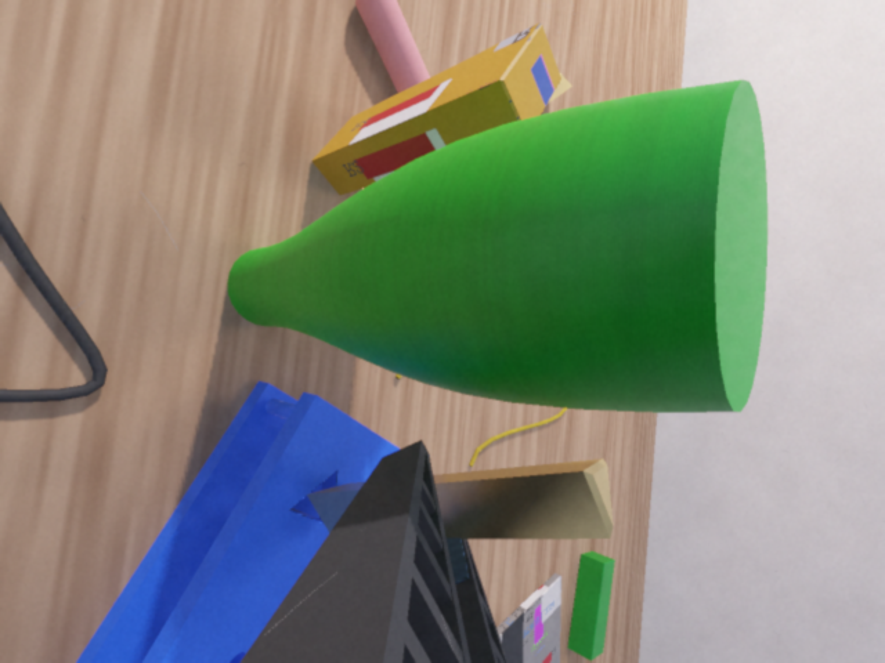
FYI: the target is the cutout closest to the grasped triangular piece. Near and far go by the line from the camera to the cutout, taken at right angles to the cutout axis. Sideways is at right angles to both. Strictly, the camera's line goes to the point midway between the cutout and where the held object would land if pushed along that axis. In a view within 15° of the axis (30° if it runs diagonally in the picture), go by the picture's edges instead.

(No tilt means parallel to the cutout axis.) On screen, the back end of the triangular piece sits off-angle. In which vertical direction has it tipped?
Up
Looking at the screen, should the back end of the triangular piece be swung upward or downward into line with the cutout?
downward
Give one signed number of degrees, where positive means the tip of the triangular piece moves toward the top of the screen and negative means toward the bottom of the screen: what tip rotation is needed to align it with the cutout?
20
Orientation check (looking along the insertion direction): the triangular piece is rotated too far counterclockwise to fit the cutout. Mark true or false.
False
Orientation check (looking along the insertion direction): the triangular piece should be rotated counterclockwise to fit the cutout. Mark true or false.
True
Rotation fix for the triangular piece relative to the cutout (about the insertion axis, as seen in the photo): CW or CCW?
CCW
